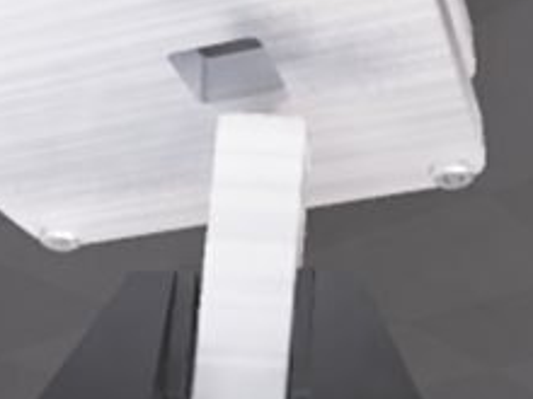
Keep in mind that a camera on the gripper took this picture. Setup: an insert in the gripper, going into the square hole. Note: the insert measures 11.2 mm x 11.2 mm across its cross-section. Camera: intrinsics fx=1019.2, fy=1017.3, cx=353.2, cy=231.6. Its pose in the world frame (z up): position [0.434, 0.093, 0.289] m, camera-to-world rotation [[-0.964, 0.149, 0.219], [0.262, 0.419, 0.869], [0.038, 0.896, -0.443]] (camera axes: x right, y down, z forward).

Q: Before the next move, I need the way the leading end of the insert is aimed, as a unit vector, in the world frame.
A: [-0.16, -0.20, -0.97]
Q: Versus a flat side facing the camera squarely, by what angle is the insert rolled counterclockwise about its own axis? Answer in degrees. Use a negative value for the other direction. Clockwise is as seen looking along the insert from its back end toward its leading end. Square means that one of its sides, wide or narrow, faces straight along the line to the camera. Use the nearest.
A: 6
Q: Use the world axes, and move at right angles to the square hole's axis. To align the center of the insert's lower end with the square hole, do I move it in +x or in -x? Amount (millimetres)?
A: +x, 4.5 mm
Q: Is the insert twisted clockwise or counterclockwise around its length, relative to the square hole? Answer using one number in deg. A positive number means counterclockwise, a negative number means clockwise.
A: -15
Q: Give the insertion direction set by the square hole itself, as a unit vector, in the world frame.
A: [0.00, 0.00, -1.00]
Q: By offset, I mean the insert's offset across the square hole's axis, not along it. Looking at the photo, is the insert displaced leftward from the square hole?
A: No
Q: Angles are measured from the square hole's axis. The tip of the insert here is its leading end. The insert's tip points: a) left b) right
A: b
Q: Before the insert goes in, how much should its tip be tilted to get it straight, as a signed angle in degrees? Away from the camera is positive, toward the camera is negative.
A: +14°
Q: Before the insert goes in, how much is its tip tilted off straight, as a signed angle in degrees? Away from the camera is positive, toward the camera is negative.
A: -14°
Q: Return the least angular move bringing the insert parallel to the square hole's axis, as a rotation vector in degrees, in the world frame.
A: [12, -9, 0]
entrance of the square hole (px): [227, 72]
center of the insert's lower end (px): [266, 126]
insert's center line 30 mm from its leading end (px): [247, 353]
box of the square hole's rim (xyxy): [163, 35, 288, 105]
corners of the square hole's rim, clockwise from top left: [163, 54], [256, 35], [288, 89], [202, 105]
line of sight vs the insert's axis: 72°
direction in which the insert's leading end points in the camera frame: [0.06, -0.97, 0.22]
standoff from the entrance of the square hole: 7.9 mm
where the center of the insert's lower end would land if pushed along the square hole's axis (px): [266, 77]
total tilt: 15°
